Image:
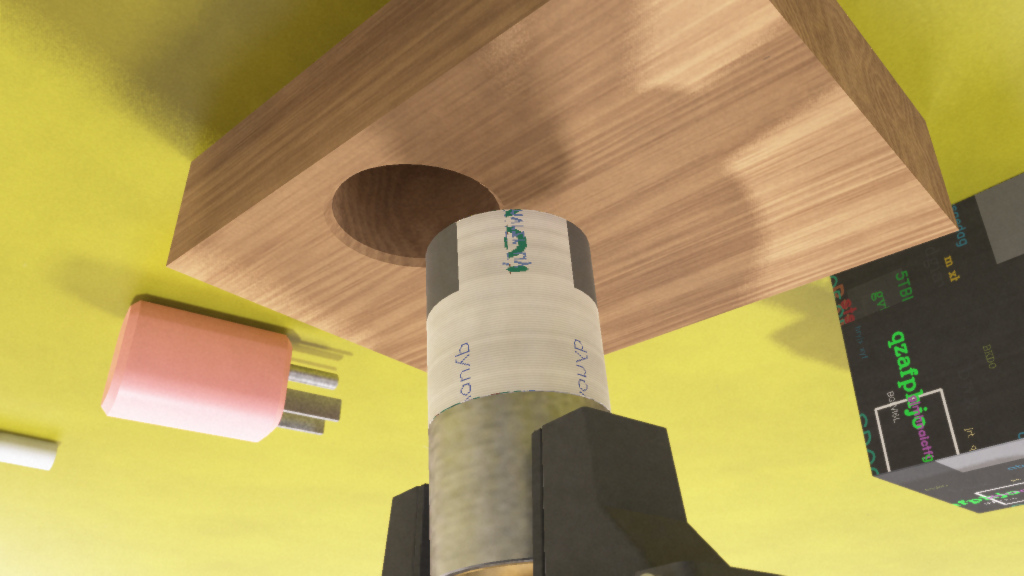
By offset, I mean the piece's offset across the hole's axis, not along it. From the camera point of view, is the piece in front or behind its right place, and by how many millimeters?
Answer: In front, 8 mm
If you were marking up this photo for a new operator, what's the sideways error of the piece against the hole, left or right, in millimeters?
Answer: Right, 15 mm
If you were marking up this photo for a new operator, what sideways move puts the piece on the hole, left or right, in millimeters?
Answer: Left, 15 mm
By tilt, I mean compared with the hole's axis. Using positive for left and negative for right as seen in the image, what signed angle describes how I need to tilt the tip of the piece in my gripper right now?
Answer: -4°
